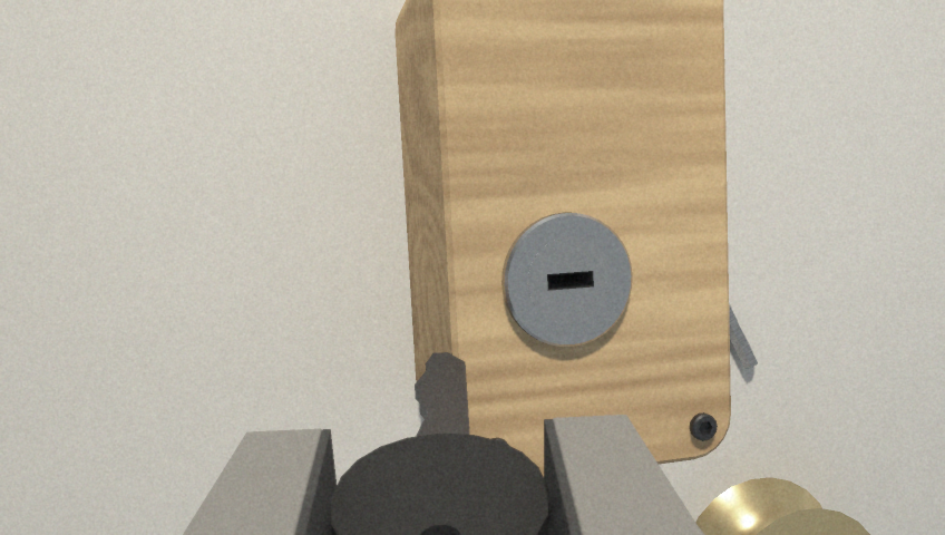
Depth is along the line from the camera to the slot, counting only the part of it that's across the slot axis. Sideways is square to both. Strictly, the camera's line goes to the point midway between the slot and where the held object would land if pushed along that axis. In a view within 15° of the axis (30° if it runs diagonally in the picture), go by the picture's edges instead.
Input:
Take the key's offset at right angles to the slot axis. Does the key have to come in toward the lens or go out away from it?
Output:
out

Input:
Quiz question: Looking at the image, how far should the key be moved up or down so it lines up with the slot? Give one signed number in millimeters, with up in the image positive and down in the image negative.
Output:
+18.8 mm

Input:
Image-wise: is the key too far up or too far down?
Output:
Too far down

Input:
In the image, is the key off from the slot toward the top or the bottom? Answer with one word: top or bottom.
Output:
bottom

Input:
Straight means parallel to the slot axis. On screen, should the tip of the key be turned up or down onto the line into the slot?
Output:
down

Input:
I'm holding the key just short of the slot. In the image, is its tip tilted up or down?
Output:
Up
